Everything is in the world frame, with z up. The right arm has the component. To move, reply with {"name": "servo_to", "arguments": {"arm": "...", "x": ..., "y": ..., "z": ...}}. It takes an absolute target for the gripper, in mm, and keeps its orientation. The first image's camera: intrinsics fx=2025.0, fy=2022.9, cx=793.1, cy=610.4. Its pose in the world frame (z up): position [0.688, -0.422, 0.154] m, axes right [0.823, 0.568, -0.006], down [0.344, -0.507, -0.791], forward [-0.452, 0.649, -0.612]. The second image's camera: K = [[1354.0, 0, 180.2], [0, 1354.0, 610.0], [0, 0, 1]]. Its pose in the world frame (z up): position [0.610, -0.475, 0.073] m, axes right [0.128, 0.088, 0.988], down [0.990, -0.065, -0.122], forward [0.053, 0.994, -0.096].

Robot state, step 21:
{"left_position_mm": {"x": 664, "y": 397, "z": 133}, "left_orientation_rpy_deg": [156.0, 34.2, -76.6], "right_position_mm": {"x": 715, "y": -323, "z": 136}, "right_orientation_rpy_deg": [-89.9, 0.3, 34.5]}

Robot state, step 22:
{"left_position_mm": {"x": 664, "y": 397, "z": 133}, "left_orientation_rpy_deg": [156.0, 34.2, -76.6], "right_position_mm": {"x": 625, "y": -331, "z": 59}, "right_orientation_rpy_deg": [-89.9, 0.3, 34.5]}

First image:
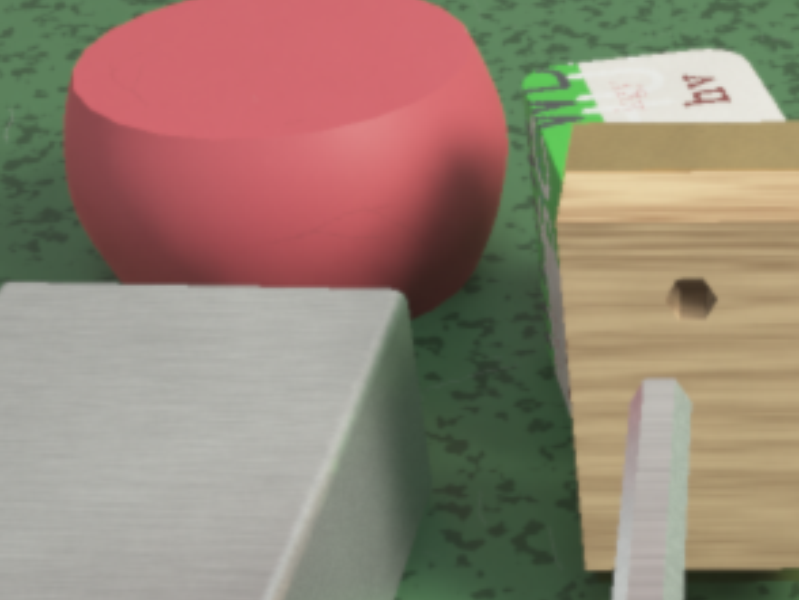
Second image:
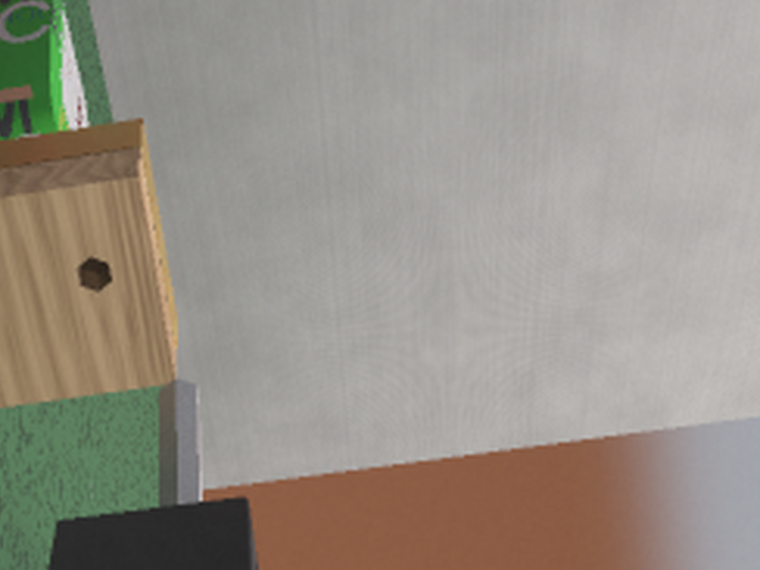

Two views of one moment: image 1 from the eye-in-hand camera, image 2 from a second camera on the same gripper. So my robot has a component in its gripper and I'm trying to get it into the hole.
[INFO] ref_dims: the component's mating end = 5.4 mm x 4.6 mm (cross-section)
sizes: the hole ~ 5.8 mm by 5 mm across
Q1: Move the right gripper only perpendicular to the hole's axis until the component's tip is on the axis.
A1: {"name": "servo_to", "arguments": {"arm": "right", "x": 626, "y": -331, "z": 46}}
